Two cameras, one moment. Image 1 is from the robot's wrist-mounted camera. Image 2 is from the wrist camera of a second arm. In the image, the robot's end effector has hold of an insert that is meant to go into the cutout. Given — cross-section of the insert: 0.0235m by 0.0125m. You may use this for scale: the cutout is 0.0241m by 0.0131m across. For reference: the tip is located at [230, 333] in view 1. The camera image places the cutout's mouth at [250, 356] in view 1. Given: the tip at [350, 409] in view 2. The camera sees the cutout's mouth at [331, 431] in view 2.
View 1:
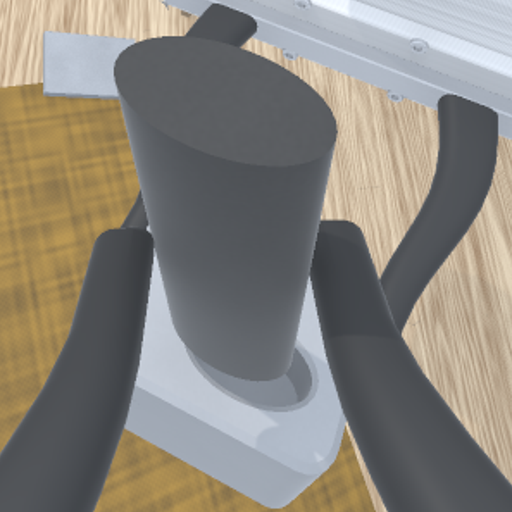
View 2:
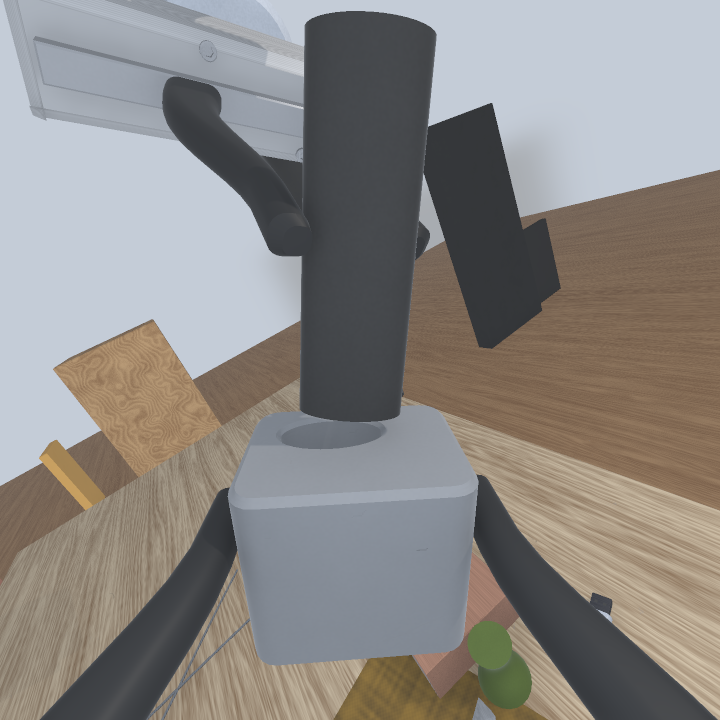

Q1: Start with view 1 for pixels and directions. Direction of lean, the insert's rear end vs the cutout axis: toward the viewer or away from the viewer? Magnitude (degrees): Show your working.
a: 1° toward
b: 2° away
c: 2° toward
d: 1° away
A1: If it were straight, the insert would be seen about 18° from end-on
It's seen about 16° from end-on
Its rear end leans 18 - 16 = 2° toward the viewer, so its tip points away from the viewer
So: c

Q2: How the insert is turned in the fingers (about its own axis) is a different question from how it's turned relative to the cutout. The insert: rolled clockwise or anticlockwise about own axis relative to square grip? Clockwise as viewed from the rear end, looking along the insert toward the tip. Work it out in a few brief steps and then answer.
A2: Across its tip, its midline runs from [174, 303] to [289, 364]
Square in the fingers, that would run from [165, 335] to [294, 330]
So it's rolled about 28° clockwise
So: Clockwise

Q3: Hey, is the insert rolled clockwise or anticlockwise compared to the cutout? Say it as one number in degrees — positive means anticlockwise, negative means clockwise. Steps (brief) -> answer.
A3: Across its tip, its midline runs from [174, 303] to [289, 364]
Matched to the cutout, that would run from [172, 306] to [291, 361]
So it's rolled about 3° clockwise
So: -3

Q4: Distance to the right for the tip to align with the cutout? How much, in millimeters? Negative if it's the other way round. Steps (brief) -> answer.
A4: Tip at [230, 333], cutout at [250, 356]
Gap along the axis ≈ 5.6 mm
Pushed straight in, it lands at [227, 342]
Its miss has a component of 25.8 px to the left
Scale that way ≈ 5.54 px/mm
Offset = 25.8 / 5.54 = 4.7 mm
So: 4.7

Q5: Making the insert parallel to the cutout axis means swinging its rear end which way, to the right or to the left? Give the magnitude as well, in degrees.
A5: Right, 5°

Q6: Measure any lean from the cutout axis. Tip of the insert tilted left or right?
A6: Right
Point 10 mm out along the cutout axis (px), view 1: [256, 338]
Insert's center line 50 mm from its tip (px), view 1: [225, 203]
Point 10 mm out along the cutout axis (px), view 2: [328, 392]
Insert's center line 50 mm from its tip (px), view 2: [363, 173]
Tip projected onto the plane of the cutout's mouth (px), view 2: [350, 430]
